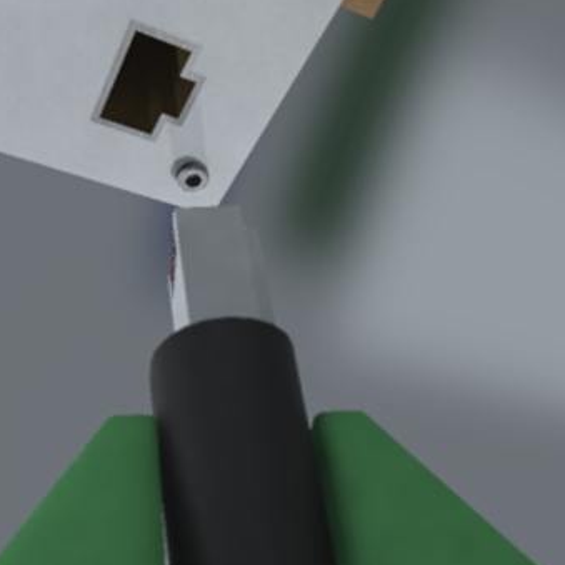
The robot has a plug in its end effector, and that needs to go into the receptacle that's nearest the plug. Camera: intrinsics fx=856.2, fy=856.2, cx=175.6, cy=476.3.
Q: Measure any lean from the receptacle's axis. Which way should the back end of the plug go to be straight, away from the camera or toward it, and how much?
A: Toward the camera, 5 degrees.
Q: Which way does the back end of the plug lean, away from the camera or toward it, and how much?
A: Away from the camera, 5 degrees.
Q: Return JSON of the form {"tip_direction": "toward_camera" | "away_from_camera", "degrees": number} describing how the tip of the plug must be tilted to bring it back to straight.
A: {"tip_direction": "away_from_camera", "degrees": 5}
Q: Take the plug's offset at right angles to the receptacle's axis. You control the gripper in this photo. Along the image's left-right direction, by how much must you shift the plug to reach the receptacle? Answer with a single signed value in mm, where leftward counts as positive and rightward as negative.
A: +4.6 mm
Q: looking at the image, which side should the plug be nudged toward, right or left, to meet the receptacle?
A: left
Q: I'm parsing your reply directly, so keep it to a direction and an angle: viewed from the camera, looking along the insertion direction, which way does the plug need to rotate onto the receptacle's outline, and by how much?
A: clockwise 22°
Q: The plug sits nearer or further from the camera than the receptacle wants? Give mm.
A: Further, 2.2 mm.
